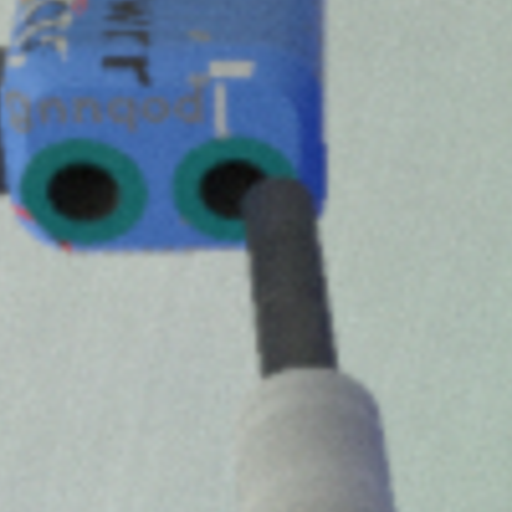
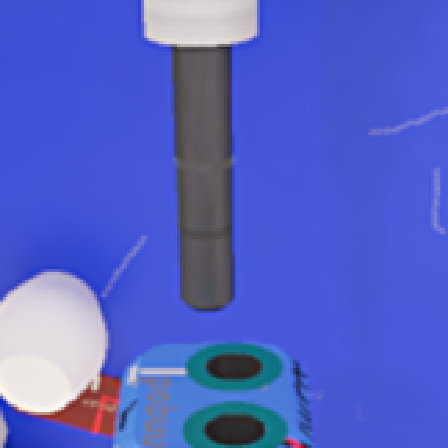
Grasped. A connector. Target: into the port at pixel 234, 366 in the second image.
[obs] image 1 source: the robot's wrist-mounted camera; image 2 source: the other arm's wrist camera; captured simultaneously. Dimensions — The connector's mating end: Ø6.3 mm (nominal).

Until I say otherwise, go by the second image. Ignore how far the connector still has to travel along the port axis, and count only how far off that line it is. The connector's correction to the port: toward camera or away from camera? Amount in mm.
Toward camera, 4.0 mm.
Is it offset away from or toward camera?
Away
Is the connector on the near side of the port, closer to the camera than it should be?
No
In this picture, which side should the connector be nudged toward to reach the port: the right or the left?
It should be nudged toward the right.
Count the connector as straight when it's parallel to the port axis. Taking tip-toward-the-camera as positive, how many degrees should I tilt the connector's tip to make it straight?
-5 degrees
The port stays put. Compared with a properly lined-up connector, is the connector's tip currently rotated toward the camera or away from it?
The tip is rotated 5° toward the camera.
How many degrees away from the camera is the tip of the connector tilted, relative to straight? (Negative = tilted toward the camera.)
-5°
